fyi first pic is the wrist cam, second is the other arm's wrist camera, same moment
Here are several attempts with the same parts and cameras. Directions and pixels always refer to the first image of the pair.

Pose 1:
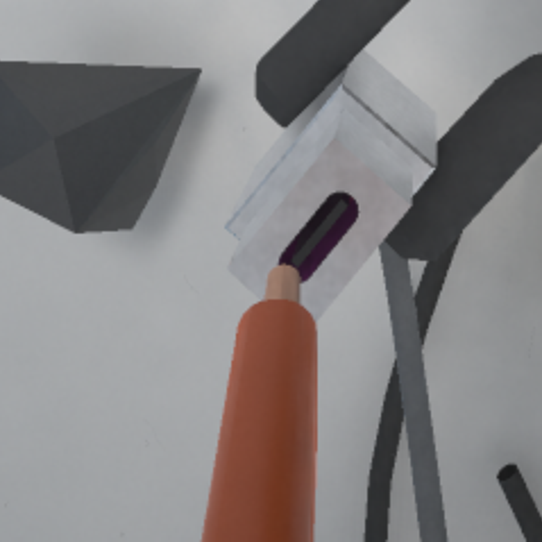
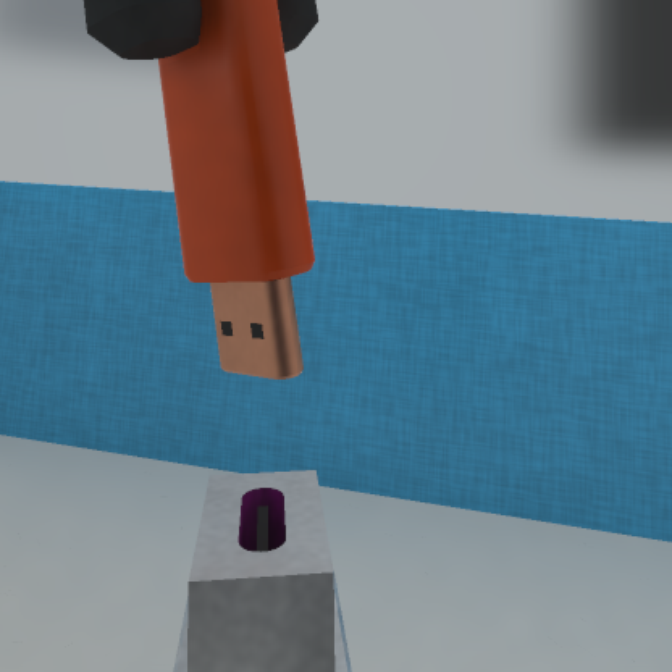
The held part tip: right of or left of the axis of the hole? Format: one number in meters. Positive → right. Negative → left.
-0.0008
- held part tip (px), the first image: (283, 318)
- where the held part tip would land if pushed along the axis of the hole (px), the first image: (301, 261)

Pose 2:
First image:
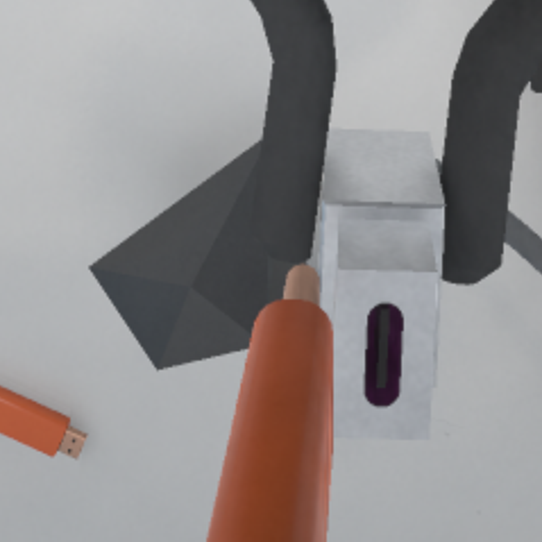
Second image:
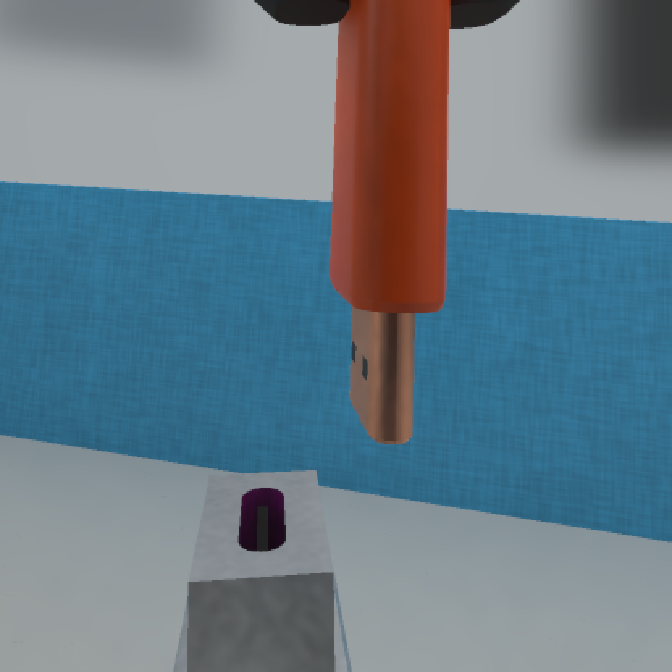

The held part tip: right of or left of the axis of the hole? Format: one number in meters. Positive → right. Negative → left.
-0.0063
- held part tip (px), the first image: (303, 318)
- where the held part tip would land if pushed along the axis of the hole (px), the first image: (307, 250)
